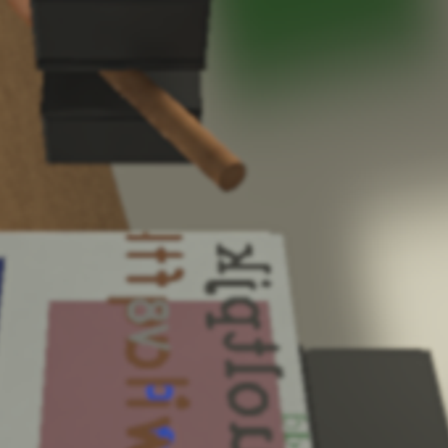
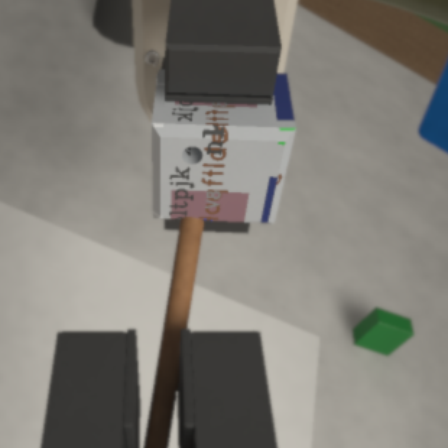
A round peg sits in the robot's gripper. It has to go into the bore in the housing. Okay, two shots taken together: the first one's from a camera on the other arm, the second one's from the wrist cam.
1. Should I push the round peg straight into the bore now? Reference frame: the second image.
Not yet. Tilt the round peg's back end 6° to the right and 29° nearer to the camera, pivoting on its tip. Shift the round peg 0.5 mm to the left and 5.4 mm further from the camera. Then slide it straight in.

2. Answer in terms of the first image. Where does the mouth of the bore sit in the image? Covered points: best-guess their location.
[196, 360]

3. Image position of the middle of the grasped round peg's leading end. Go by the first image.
[232, 177]

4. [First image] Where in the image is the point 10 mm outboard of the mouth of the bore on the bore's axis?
[192, 285]

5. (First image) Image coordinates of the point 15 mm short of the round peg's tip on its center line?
[167, 115]

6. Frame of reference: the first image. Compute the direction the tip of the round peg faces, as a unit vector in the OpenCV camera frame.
[0.49, 0.61, -0.62]

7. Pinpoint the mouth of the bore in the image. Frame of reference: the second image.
[192, 155]

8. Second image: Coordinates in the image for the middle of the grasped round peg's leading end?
[192, 221]

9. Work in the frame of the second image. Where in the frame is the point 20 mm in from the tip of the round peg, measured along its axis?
[173, 337]

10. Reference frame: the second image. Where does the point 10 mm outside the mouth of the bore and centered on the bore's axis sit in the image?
[190, 186]

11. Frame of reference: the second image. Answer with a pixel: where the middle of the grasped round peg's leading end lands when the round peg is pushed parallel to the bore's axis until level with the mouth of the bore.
[195, 132]

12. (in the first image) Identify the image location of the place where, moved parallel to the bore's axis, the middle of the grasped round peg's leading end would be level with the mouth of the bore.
[249, 358]
